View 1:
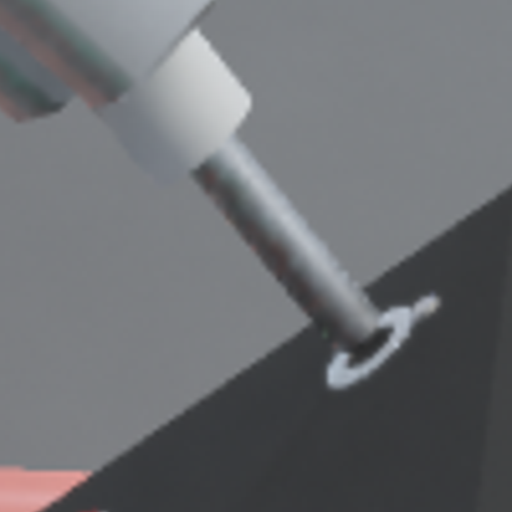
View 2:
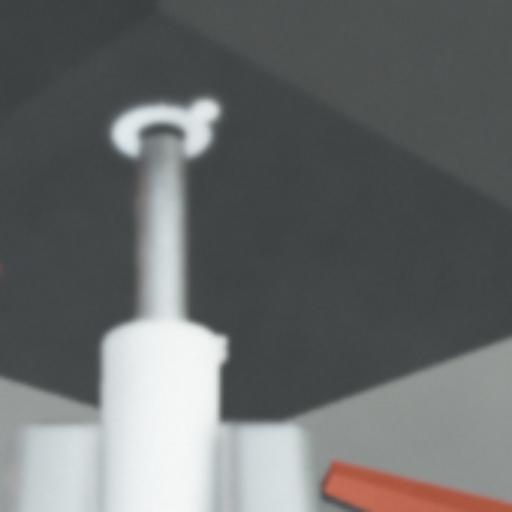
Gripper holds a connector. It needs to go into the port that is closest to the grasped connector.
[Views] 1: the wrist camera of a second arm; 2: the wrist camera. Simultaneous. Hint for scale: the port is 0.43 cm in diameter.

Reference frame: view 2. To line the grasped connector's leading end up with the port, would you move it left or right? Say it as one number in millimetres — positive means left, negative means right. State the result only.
0
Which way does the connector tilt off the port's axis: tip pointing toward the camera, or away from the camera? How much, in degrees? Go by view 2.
0.0°
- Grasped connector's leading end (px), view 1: (363, 339)
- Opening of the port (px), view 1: (369, 347)
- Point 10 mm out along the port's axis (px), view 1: (283, 240)
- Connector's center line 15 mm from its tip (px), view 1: (230, 176)
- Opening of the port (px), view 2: (161, 134)
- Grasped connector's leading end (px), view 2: (161, 142)
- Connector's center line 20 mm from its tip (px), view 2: (160, 369)
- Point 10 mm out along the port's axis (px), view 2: (161, 242)
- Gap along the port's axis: 1 mm
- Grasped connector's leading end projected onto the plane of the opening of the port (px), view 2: (161, 134)
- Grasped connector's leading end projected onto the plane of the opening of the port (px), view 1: (369, 347)
